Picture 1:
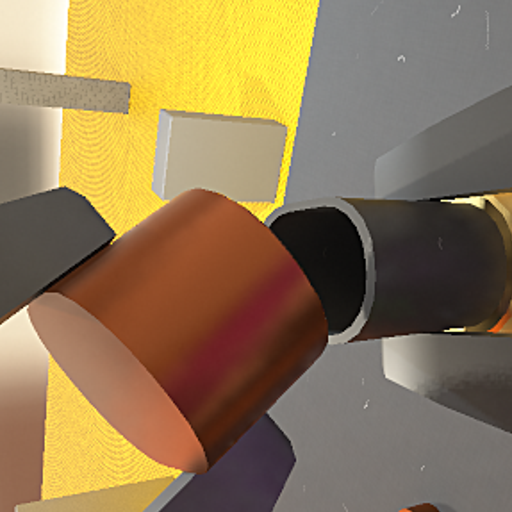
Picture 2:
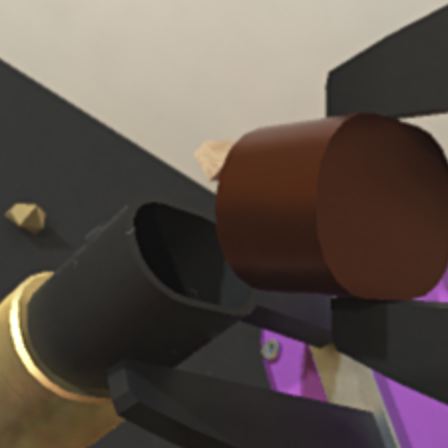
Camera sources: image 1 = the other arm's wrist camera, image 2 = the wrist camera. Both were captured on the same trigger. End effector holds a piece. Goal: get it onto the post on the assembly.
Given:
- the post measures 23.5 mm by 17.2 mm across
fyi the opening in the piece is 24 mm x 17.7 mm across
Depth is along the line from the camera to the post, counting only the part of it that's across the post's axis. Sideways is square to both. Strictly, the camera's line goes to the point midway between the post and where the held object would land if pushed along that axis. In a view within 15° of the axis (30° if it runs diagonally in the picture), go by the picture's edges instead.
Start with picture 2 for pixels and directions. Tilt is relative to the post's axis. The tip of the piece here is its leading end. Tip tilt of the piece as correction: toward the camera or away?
As correction, the tip should be tilted 24° toward the camera.
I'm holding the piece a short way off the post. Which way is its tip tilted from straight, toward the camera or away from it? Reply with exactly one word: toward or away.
away
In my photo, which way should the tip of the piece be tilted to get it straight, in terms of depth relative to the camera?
Toward the camera
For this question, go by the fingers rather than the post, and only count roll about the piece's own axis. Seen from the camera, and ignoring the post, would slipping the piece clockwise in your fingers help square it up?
No
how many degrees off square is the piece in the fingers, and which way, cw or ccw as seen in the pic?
6° cw
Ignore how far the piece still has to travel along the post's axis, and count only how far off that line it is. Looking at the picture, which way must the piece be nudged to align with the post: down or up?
Up
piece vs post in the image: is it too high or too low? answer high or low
low
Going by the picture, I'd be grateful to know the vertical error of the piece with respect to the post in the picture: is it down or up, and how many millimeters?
Down, 3.6 mm
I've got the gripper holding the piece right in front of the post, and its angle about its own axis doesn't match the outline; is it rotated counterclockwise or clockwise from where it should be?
It's rotated 9° counterclockwise from where it should be.
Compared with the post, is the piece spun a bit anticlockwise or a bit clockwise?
anticlockwise
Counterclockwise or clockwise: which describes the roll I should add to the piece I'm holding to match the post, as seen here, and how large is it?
Clockwise, 9°.
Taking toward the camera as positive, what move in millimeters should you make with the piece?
3.4 mm
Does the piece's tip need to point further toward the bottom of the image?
Yes
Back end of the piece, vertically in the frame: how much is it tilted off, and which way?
25°, down
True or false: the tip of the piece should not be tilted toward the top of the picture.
True
